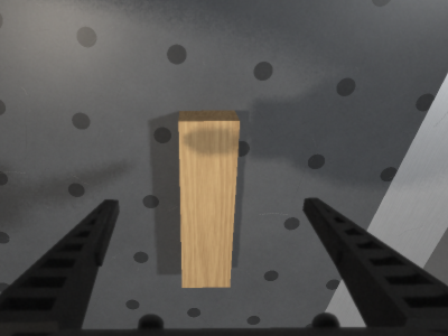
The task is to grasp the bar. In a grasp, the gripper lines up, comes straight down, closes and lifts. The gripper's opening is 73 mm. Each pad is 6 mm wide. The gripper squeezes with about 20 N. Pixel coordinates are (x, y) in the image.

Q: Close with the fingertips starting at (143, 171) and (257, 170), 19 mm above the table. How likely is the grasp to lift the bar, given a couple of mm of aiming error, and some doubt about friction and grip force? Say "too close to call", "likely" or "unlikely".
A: too close to call
